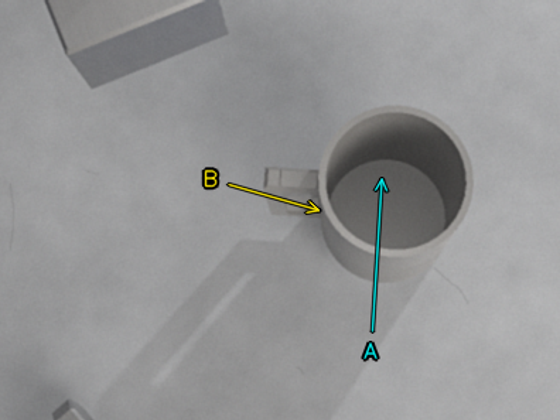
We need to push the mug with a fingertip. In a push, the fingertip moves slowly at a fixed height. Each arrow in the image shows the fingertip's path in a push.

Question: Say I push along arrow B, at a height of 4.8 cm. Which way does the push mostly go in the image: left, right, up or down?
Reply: right

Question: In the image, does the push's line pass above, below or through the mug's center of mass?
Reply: Below it

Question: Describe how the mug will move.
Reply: It slides, and turns counterclockwise by about 20° (seen from above).
